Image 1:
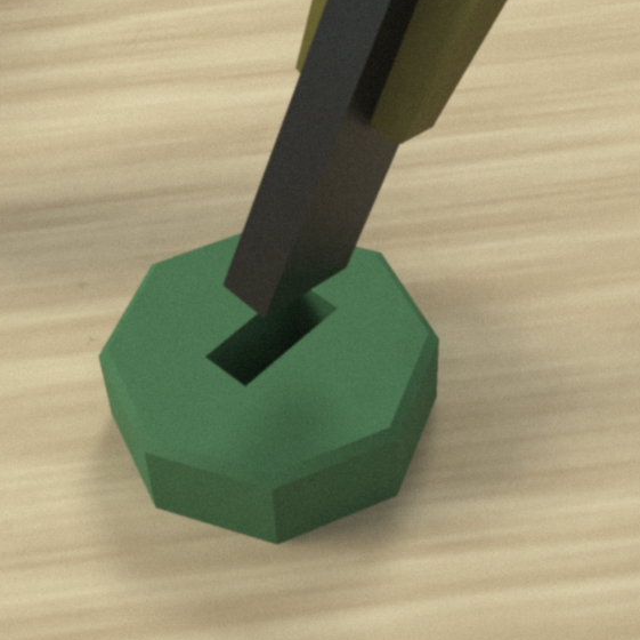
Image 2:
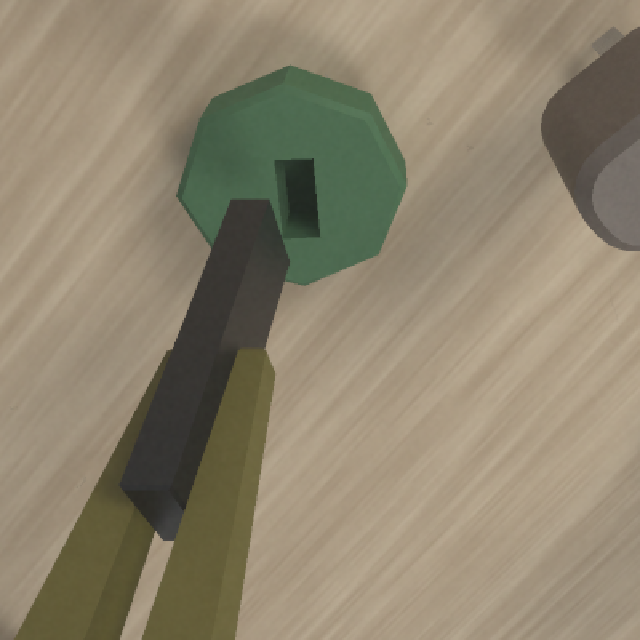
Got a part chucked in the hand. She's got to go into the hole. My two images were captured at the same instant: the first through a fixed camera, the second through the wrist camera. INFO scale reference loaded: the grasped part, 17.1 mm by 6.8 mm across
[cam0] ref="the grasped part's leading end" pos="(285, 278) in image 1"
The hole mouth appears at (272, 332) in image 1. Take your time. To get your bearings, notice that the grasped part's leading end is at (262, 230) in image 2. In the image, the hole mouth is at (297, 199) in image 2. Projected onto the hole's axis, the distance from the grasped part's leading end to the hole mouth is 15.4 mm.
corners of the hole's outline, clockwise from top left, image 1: (204, 356), (297, 280), (337, 308), (245, 386)
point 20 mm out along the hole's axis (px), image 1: (263, 229)
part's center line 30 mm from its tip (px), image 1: (363, 82)
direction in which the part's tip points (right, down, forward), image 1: [-0.30, 0.71, 0.64]
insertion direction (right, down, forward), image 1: [0.04, 0.64, 0.77]
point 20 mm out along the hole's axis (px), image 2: (287, 247)
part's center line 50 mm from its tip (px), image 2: (172, 495)
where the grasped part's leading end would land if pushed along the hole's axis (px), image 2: (272, 194)
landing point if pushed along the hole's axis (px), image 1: (290, 356)

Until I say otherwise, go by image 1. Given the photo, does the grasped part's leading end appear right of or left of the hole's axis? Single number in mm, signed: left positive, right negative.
-2

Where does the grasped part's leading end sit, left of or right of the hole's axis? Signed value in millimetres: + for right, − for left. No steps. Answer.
+2

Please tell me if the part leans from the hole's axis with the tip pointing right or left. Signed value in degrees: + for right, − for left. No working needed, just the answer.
-20

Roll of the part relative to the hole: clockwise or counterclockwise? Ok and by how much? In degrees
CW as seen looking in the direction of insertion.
counterclockwise, 3°

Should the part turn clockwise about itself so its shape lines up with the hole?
yes

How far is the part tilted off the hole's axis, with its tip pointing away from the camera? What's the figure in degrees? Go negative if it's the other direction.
-7

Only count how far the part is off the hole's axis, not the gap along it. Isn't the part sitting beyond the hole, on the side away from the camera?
No

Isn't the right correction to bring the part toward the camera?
No

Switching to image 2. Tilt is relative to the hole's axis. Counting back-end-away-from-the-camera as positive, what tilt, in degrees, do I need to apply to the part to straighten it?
-21 degrees

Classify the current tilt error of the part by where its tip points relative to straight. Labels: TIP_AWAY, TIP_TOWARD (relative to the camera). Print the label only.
TIP_TOWARD

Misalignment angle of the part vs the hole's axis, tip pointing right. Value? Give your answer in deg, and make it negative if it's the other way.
+3

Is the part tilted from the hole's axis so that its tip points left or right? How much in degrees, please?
right, 3°
